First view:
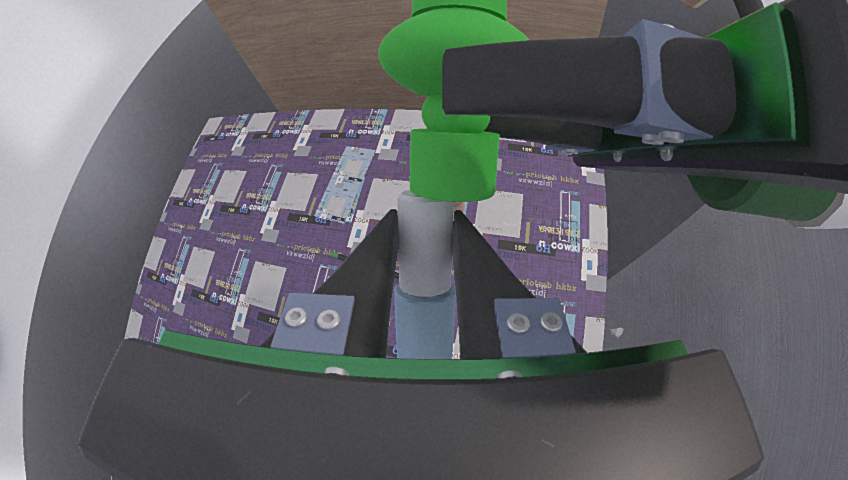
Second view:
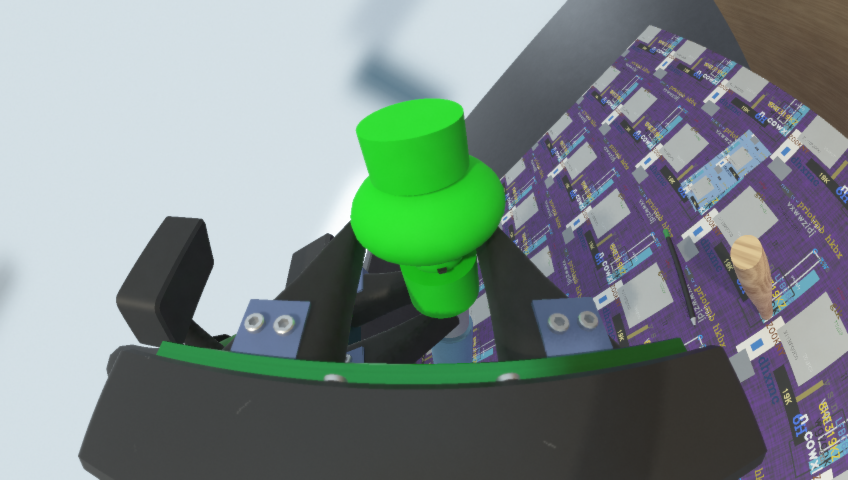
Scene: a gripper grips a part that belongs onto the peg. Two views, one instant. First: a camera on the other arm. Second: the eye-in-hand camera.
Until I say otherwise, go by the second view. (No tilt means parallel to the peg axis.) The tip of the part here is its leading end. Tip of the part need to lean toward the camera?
Yes

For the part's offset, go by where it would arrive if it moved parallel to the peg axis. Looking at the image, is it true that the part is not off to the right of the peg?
Yes

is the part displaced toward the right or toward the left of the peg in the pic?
toward the left

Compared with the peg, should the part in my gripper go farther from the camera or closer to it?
It should go farther from the camera.

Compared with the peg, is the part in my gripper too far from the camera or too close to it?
It's too close to the camera.

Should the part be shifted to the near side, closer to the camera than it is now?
No

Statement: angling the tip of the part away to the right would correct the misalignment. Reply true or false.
false
